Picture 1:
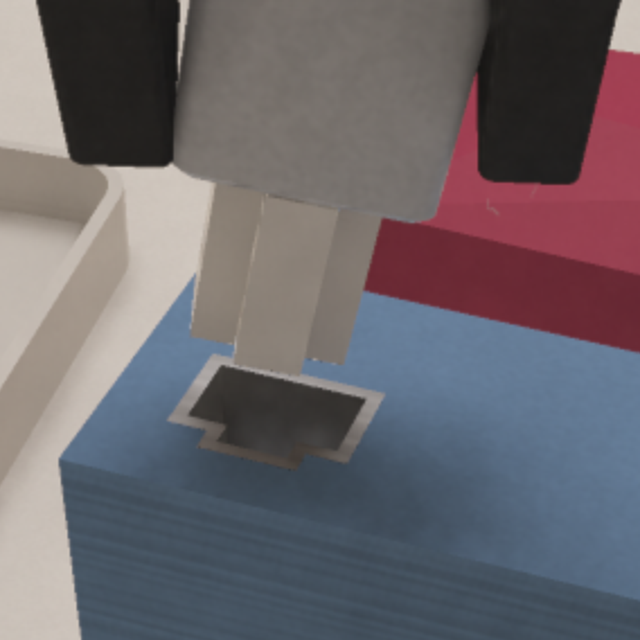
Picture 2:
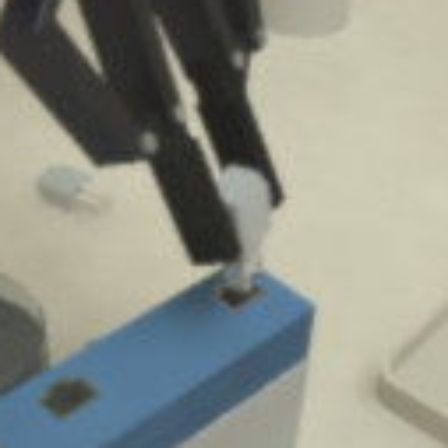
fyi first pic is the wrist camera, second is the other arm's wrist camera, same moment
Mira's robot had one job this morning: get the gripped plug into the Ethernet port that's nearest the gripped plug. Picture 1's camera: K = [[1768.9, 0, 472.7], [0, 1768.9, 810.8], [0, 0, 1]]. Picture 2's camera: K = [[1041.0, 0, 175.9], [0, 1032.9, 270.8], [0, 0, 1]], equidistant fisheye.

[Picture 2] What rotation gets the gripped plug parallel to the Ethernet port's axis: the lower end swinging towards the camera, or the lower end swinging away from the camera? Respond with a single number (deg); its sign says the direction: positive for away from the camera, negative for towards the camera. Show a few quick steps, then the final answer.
Lower end at [245, 276]
30 mm back along its center line: [235, 201]
If it were straight, that would be at [252, 192]
The difference has a component of 8.9 px towards the camera
At about 2.21 px/mm, that's 8.9 / 2.21 = 4.0 mm
Its rear end leans asin(4.0 / 30) = 8° that way, so its lower end points away from the camera
Final answer: -8
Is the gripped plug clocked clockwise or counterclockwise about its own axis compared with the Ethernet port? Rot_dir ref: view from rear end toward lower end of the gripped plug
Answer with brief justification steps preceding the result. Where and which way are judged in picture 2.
Across its lower end, its midline runs from [231, 272] to [259, 280]
Matched to the Ethernet port, that would run from [234, 268] to [256, 283]
So it's rolled about 19° counterclockwise
Final answer: Counterclockwise
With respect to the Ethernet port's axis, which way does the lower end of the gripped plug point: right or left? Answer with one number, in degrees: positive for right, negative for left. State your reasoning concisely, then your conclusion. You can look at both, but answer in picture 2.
Lower end at [245, 276]
30 mm back along its center line: [235, 201]
If it were straight, that would be at [252, 192]
The difference has a component of 16.4 px left
At about 3.75 px/mm, that's 16.4 / 3.75 = 4.4 mm
Its rear end leans asin(4.4 / 30) = 8° that way, so its lower end points right
Final answer: +8
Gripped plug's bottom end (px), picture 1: [268, 325]
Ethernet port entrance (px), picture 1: [278, 407]
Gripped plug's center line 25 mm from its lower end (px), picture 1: [332, 19]
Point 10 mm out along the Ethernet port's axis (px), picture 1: [276, 295]
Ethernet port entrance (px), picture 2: [240, 293]
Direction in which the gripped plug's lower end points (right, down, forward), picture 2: [0.14, 0.67, 0.73]
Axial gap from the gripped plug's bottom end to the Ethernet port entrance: 6.8 mm
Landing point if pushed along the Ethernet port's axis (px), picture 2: [244, 293]
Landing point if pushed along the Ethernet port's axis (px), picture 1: [269, 399]
